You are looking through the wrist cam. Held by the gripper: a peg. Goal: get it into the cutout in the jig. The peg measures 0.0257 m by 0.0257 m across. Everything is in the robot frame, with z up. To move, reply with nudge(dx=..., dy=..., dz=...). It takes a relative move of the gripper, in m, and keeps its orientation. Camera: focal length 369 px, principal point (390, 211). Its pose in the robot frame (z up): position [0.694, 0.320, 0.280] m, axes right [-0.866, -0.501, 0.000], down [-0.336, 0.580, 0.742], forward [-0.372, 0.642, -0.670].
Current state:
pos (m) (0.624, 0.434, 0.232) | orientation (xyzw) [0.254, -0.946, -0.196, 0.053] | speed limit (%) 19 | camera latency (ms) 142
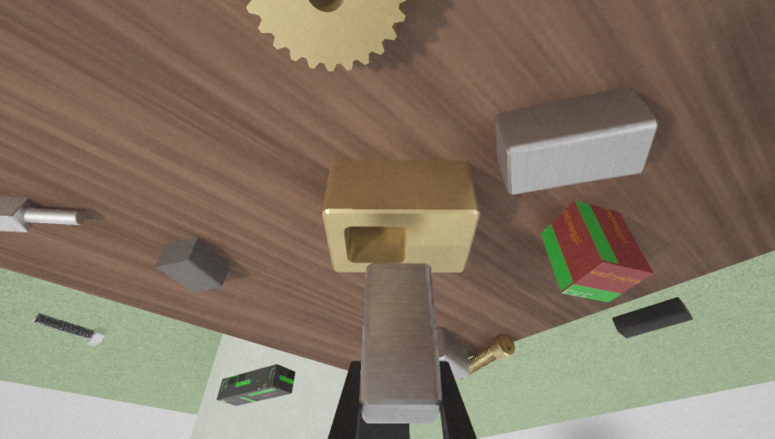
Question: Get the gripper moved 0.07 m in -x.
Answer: nudge(dx=-0.070, dy=0.000, dz=0.000)
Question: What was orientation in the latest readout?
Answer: [0.254, -0.946, -0.196, 0.053]
